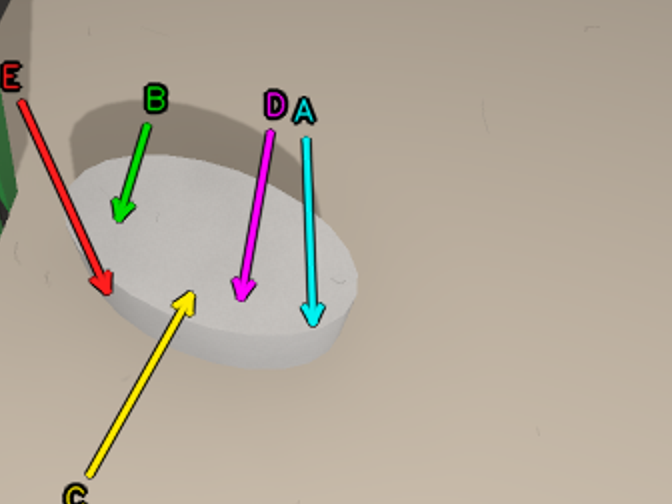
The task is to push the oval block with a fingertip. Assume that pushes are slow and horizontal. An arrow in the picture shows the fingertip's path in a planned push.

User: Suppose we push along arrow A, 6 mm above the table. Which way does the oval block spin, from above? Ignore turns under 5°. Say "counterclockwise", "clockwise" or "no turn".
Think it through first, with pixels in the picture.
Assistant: The push goes from (306, 139) to (313, 322).
In the picture, it goes mostly down.
The center of mass is at (207, 261). Projected to the push's height, it's at (208, 272).
The push's line passes right of the center of mass.
Pushing down, right of the center of mass, turns it clockwise.
Answer: clockwise
